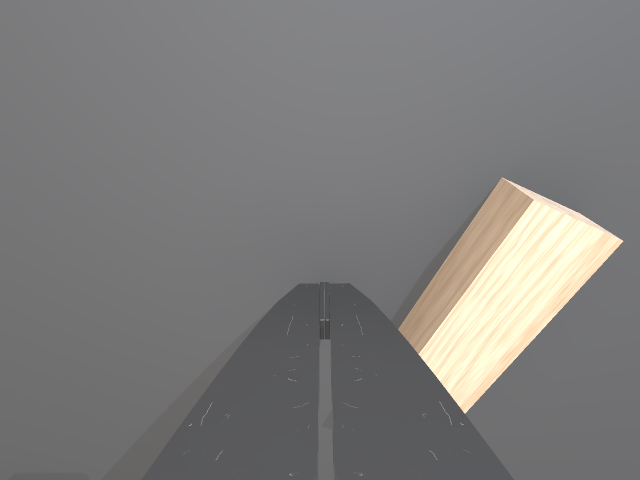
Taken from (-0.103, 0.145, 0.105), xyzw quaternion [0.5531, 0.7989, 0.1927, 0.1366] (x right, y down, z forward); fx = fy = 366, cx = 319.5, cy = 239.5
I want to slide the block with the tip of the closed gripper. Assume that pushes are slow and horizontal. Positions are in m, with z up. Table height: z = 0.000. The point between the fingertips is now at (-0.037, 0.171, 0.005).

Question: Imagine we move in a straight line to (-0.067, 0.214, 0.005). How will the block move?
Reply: It slides, and turns clockwise by about 25° (seen from above).
